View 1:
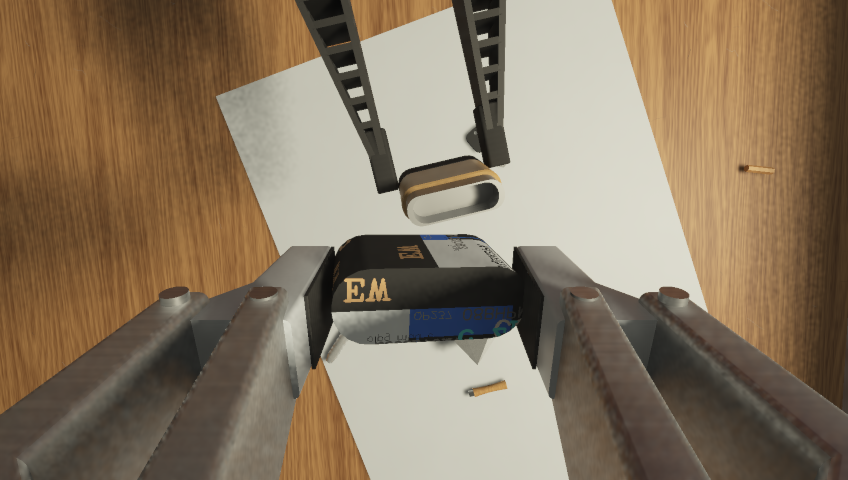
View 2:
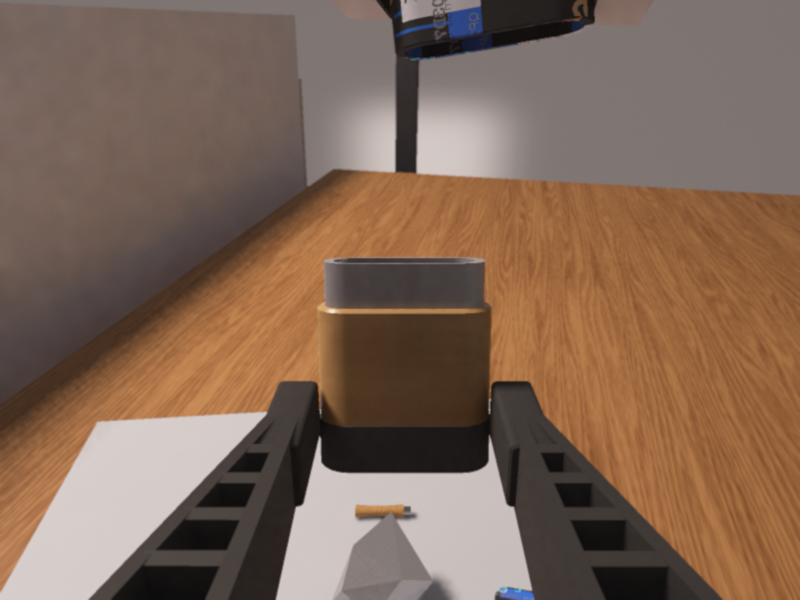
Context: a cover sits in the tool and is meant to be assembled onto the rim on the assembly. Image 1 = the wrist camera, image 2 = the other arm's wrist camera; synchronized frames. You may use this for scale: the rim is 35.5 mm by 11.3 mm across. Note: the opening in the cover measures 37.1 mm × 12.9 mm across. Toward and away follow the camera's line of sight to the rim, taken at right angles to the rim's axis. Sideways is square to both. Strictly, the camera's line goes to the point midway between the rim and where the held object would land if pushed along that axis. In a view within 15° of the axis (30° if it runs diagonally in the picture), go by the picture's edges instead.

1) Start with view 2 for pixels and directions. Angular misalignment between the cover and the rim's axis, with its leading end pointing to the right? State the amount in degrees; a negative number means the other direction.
+6

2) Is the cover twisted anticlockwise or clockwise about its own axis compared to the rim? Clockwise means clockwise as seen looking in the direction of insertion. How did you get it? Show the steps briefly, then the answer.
Across its leading end, its midline runs from [397, 57] to [594, 23]
Matched to the rim, that would run from [394, 51] to [589, 29]
So it's rolled about 16° clockwise
So: Clockwise

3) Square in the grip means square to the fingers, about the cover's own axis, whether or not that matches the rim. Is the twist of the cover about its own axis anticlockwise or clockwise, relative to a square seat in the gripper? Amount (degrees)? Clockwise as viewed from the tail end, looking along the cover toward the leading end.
3° clockwise

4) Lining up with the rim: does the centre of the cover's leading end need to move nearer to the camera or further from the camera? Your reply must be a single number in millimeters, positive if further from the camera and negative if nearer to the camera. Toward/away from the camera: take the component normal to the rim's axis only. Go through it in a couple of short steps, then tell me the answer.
View 2: leading end at [491, 40], rim at [404, 260]
View 1: leading end at [415, 265], rim at [456, 203]
Let g be the gap along the axis, d the offset away from view 2's camera, and s the offset to the right in view 2
s ≈ 18.1 mm
In view 2 it looks 45.4 mm out along the axis: 0.99 g + 0.11 d - 0.01 s = 45.4
In view 1 it looks 7.8 mm out along the axis: 0.29 g + 0.88 d - 0.38 s = 7.8
Solving: g = 45.9 mm, d = 1.6 mm
So: -1.6

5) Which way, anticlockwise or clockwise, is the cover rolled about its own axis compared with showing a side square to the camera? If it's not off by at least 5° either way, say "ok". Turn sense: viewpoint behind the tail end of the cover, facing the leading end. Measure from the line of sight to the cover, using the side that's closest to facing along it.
Clockwise
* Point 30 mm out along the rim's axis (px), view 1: [472, 229]
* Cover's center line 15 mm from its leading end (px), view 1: [426, 289]
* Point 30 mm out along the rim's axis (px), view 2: [404, 119]
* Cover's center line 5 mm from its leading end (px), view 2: [489, 15]
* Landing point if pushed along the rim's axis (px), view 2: [486, 260]
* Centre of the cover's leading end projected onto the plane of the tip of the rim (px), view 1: [406, 215]

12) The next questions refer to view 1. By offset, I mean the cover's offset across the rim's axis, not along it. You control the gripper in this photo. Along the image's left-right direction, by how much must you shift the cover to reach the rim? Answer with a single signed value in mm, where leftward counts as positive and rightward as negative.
-18.0 mm
